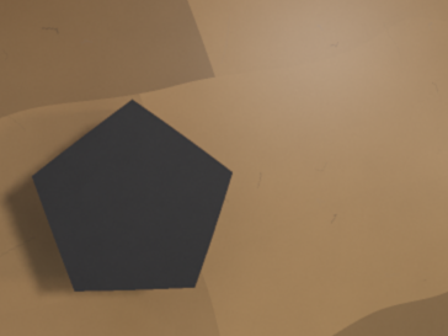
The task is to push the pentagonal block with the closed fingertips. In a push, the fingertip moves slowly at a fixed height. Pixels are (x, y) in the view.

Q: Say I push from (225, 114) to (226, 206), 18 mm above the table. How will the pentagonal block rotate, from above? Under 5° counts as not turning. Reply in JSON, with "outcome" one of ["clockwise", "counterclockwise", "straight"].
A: {"outcome": "clockwise"}
